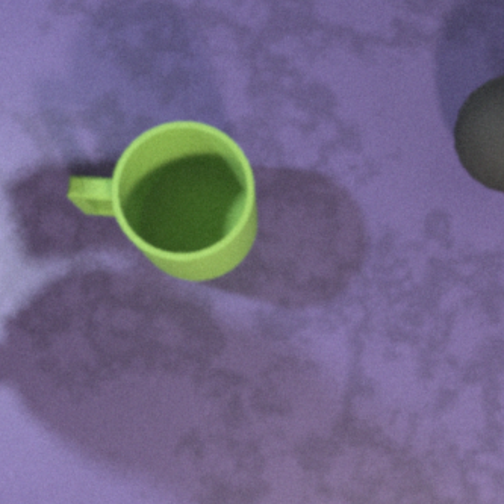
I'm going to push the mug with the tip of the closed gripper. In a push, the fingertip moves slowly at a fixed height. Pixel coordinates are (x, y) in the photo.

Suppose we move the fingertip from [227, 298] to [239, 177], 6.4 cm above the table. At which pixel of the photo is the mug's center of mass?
[181, 207]

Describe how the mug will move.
It slides, and turns counterclockwise by about 40° (seen from above).
